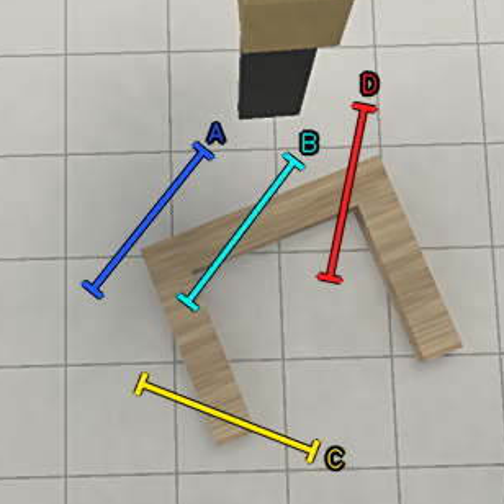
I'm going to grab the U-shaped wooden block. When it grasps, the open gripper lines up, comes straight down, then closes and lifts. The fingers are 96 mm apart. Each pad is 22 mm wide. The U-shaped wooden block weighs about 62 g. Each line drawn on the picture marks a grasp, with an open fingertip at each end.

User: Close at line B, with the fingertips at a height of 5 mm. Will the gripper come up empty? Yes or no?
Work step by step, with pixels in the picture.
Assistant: Open fingertips: (187, 302) and (293, 161)
Way in: a finger hits the U-shaped wooden block at (169, 289).
Answer: Yes
